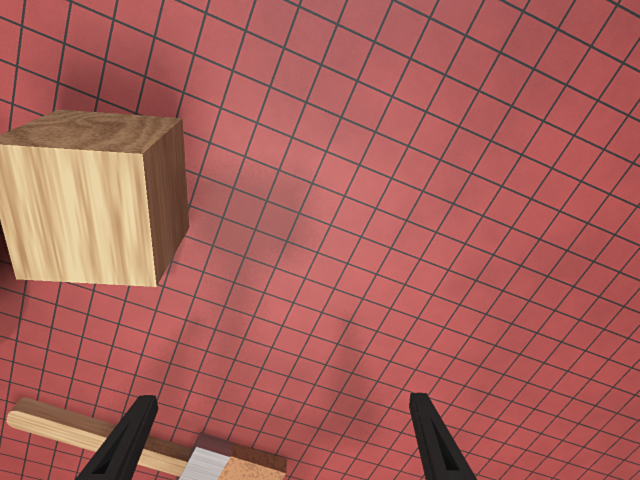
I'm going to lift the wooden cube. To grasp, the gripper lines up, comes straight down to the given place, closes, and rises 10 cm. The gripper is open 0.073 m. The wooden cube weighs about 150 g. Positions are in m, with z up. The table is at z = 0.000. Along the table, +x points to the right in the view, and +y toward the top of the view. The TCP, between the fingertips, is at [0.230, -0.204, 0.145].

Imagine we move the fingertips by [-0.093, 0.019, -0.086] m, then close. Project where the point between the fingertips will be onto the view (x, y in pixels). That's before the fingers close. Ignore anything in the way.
[79, 217]

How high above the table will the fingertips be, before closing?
0.059 m

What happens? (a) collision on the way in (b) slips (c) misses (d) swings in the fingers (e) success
e
